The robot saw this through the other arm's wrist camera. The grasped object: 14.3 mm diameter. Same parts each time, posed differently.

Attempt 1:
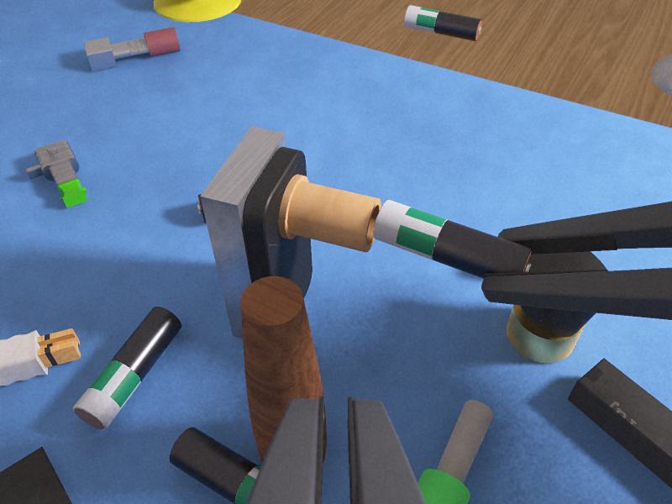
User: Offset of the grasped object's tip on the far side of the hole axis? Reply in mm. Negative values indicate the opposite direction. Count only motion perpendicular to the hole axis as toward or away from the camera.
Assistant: -4

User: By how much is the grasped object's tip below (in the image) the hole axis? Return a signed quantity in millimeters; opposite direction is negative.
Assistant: -3

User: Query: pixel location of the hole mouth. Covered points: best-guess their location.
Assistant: (373, 225)

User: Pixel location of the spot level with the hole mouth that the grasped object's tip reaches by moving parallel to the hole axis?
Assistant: (372, 217)

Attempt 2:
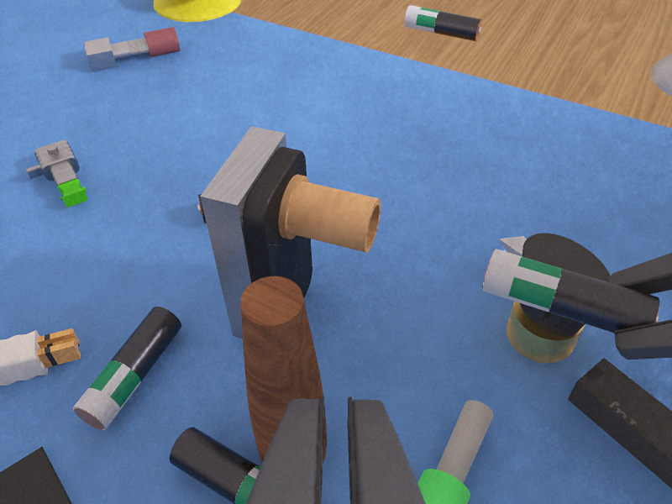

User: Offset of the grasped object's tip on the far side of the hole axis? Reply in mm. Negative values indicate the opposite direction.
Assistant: -7

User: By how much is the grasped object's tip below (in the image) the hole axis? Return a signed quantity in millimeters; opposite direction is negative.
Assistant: 5

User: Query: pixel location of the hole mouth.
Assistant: (373, 225)

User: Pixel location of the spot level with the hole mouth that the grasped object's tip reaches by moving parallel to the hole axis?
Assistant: (365, 239)
